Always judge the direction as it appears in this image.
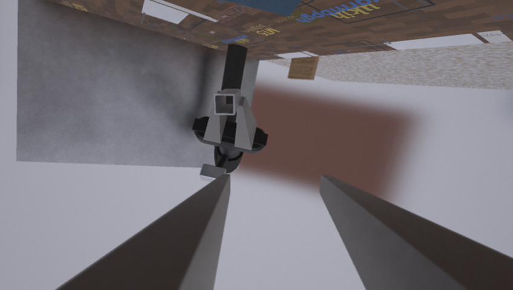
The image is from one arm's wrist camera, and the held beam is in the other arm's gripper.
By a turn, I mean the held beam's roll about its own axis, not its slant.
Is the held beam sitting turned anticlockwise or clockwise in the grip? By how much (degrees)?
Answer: anticlockwise, 11.9 deg
